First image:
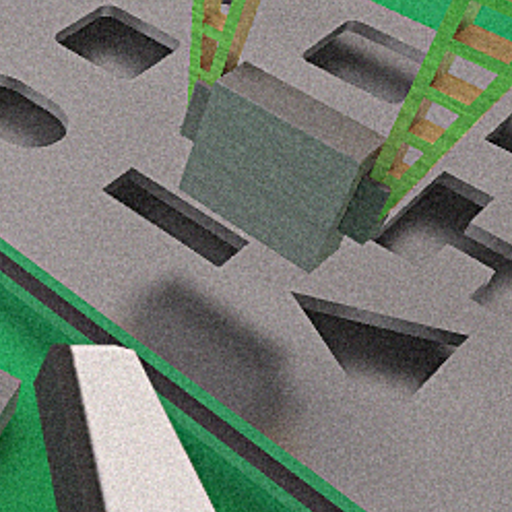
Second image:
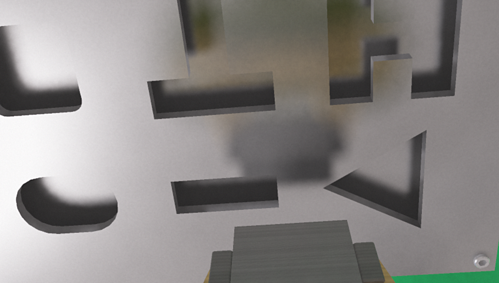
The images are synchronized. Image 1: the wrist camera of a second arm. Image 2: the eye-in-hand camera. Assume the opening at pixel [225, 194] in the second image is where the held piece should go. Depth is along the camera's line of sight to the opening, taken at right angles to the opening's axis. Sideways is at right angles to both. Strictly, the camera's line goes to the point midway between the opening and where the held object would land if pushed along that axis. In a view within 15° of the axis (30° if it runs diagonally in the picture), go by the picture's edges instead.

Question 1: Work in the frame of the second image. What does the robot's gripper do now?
Tilt the held piece's rear end 2° further from the camera, pivoting on its leading end. Move the held piece 23 mm to the left and 3 mm nearer to the camera. Then guide it straight in.
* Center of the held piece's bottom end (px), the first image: (255, 219)
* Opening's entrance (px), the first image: (173, 215)
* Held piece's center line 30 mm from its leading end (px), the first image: (292, 127)
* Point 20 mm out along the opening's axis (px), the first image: (189, 162)
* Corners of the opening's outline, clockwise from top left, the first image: (101, 189), (132, 167), (249, 242), (219, 267)
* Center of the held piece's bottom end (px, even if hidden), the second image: (291, 238)
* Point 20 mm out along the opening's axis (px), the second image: (221, 229)
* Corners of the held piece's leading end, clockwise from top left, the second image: (235, 226), (345, 220), (346, 250), (239, 256)
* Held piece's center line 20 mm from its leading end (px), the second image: (294, 279)
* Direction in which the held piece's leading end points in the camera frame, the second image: [0.02, -0.44, 0.90]
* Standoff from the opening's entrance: 20 mm
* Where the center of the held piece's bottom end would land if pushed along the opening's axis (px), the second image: (289, 203)
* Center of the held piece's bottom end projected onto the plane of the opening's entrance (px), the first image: (235, 273)
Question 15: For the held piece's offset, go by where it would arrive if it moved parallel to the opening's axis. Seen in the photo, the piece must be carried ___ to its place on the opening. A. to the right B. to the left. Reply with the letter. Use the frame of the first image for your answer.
B
